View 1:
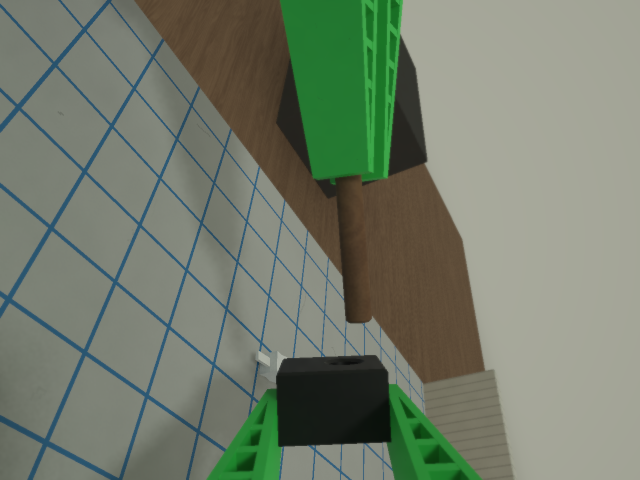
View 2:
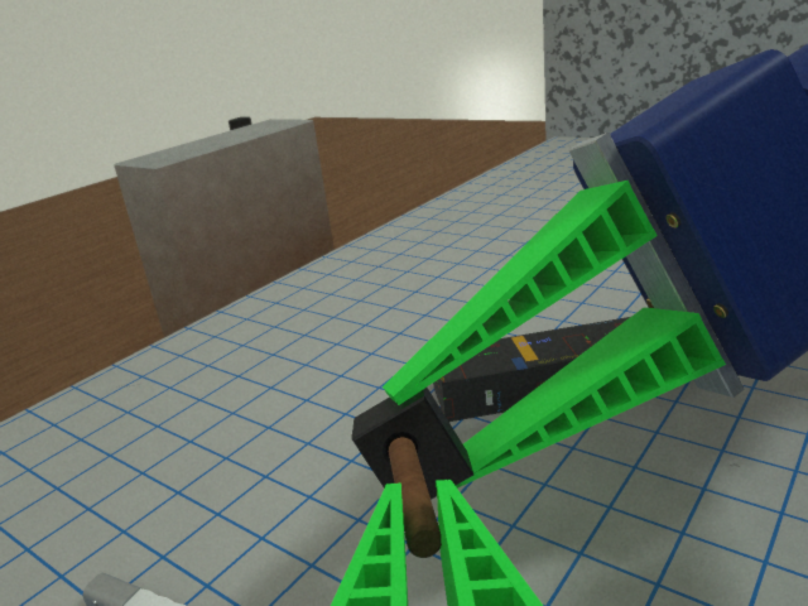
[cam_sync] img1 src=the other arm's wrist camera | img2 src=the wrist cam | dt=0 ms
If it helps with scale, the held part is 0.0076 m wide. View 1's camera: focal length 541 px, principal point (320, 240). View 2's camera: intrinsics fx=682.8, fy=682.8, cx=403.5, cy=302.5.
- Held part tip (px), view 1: (358, 321)
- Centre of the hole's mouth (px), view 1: (344, 361)
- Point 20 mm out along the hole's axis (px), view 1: (341, 292)
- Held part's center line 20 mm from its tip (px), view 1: (353, 252)
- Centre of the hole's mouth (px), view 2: (401, 450)
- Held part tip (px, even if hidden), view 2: (401, 449)
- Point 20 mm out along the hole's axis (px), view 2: (403, 479)
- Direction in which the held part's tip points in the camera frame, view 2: [-0.10, -0.18, 0.98]
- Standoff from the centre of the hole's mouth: 11.5 mm
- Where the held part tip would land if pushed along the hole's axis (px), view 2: (400, 434)
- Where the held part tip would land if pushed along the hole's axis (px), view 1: (360, 362)
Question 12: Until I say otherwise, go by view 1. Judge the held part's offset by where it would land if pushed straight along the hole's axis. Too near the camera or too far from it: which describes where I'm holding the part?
Too near the camera.
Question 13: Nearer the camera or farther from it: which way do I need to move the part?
Farther from it.
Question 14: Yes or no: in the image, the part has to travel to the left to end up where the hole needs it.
Yes
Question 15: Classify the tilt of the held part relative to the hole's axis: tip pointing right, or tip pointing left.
Right
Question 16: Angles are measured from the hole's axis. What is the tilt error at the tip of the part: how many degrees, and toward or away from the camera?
4° away from the camera
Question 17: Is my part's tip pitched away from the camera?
Yes.
